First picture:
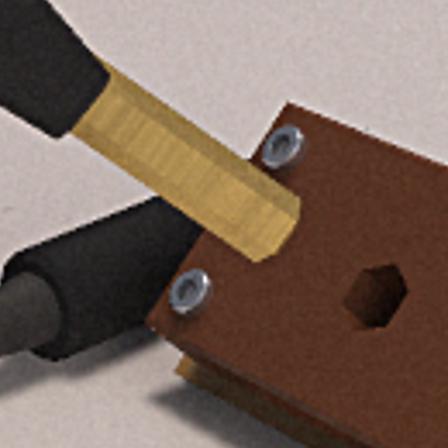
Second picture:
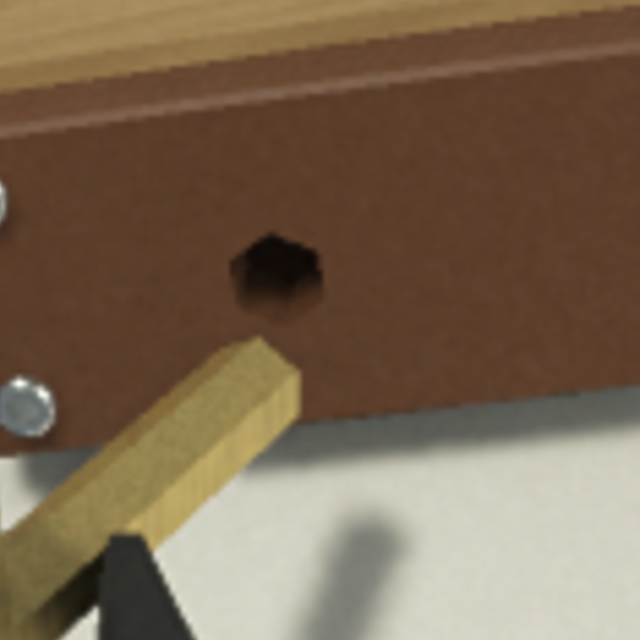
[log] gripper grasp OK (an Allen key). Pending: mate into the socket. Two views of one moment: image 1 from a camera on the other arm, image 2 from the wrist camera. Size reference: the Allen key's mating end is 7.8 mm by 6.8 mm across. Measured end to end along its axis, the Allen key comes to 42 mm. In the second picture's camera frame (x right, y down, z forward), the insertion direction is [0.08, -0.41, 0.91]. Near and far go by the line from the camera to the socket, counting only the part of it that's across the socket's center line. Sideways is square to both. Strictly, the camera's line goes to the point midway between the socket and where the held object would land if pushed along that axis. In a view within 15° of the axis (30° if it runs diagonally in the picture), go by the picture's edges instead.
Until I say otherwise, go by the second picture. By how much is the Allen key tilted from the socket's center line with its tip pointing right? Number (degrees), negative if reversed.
24
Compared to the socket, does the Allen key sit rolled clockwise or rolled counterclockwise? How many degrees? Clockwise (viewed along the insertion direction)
10° clockwise
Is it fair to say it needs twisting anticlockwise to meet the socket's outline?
Yes
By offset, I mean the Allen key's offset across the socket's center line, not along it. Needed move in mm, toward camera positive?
0.9 mm
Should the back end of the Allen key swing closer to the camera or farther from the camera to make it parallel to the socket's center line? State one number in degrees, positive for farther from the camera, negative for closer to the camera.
-9
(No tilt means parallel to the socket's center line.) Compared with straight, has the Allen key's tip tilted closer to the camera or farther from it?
Closer to the camera.
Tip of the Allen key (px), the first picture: (281, 233)
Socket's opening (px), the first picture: (374, 297)
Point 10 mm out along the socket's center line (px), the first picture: (321, 253)
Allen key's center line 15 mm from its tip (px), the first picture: (163, 150)
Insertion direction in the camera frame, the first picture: [0.61, 0.44, 0.66]
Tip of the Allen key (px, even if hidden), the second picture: (262, 379)
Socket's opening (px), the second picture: (277, 280)
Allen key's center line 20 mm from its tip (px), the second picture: (115, 511)
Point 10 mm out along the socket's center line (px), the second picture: (266, 332)
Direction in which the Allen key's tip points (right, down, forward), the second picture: [0.50, -0.42, 0.76]
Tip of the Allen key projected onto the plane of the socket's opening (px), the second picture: (280, 291)
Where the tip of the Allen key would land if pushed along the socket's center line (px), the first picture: (369, 305)
